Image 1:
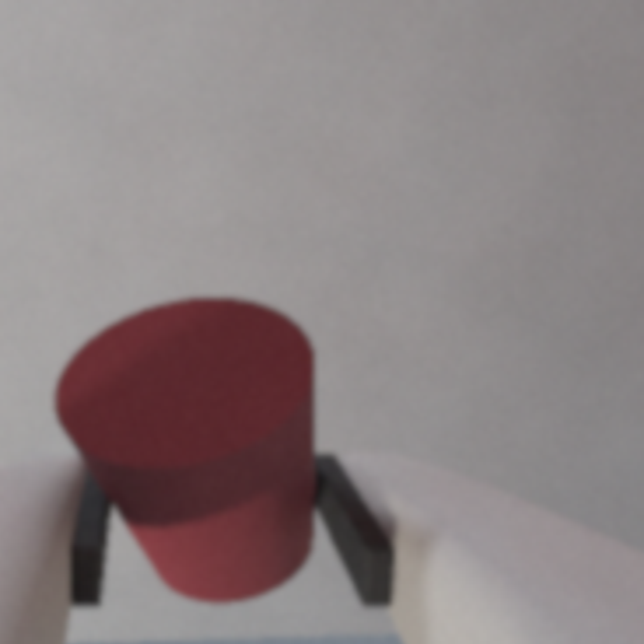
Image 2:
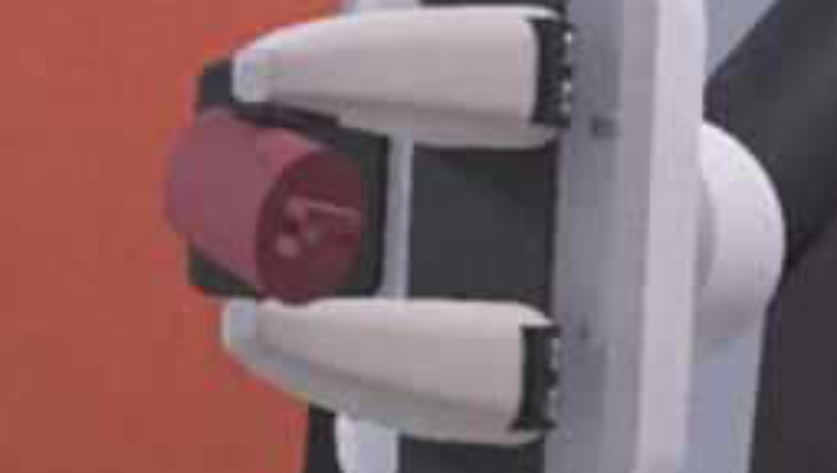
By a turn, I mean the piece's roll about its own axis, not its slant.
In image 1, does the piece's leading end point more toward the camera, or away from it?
away

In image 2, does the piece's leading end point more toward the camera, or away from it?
toward

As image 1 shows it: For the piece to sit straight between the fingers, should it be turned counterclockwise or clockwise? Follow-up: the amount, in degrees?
clockwise, 11 degrees
